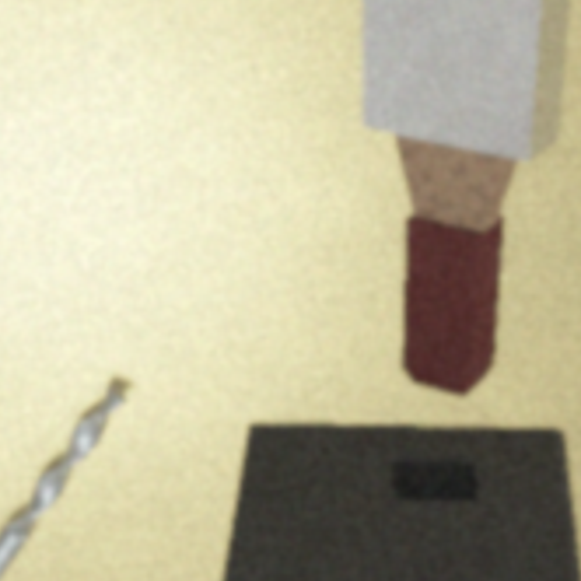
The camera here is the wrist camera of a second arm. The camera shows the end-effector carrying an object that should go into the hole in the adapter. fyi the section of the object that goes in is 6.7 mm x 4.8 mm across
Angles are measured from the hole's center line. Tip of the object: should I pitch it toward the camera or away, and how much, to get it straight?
Away, 5.3°
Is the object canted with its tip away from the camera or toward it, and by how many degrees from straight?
Tip toward the camera, 5.3°
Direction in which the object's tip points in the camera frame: [-0.01, 0.83, 0.55]
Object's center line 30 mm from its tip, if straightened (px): (462, 45)
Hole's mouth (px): (435, 478)
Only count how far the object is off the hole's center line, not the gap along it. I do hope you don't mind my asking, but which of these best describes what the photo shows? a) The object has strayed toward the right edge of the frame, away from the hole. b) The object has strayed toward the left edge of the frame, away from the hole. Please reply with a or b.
a
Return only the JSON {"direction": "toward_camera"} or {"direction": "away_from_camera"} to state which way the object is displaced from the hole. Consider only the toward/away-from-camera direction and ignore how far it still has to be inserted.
{"direction": "away_from_camera"}
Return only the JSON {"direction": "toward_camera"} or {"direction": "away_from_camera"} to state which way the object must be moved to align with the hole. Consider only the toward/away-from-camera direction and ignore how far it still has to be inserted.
{"direction": "toward_camera"}
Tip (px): (447, 382)
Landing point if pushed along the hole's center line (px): (443, 470)
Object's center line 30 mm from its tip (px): (463, 33)
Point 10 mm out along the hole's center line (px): (438, 387)
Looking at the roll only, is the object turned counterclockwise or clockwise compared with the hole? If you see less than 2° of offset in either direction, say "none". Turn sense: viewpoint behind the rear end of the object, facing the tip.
Clockwise
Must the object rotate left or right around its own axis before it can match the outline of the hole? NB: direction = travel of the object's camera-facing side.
Right
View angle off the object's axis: 61.5°
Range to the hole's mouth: 13.3 cm
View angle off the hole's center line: 52.4°
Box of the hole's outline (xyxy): [392, 459, 477, 499]
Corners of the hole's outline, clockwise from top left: (393, 459), (476, 460), (477, 499), (392, 497)
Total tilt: 5.3°
